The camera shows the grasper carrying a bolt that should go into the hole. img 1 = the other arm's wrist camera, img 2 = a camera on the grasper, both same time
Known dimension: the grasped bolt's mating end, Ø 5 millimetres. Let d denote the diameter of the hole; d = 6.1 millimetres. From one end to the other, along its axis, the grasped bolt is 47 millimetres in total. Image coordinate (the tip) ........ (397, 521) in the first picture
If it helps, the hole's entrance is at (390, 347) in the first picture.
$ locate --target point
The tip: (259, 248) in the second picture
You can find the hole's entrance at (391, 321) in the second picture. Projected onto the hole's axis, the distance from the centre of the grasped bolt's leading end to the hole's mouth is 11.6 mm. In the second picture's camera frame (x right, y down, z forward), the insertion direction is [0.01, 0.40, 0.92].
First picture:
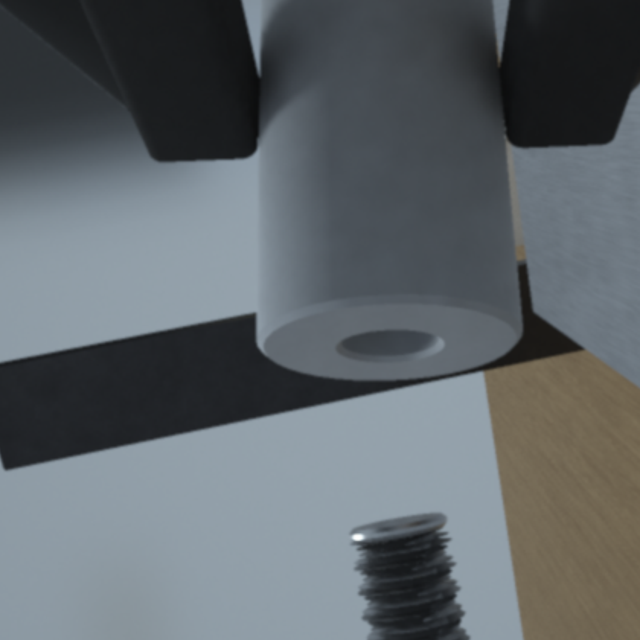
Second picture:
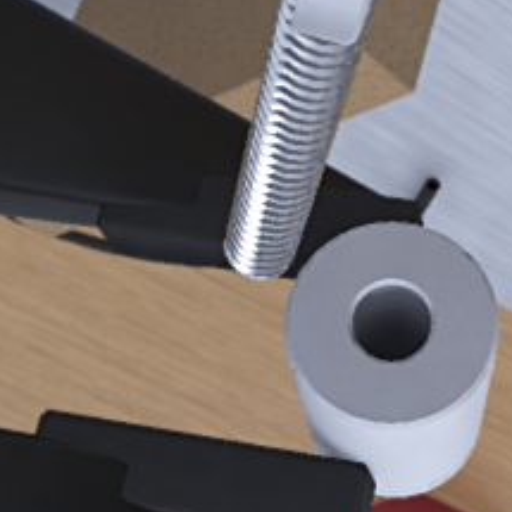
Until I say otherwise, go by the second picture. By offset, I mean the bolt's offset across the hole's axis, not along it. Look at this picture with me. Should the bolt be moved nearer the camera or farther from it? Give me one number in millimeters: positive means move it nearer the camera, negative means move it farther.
+3.2 mm
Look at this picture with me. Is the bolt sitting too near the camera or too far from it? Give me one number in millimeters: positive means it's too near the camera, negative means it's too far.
-3.2 mm
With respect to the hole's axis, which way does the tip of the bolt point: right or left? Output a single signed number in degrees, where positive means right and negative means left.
-13
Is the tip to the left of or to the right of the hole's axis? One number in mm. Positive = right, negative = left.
-8.5
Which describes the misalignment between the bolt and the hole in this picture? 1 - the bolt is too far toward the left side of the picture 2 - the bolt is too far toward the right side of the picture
1
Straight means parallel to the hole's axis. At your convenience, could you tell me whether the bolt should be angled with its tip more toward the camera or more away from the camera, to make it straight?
Away
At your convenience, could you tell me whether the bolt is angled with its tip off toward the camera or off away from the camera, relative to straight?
Toward
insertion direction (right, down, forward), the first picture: [-0.04, -0.94, 0.33]
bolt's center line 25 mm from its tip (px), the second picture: (314, 51)
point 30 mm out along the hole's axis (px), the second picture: (386, 166)
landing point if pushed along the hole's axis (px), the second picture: (274, 300)
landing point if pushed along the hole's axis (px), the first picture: (388, 295)
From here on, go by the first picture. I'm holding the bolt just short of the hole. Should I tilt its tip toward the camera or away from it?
Away from the camera.
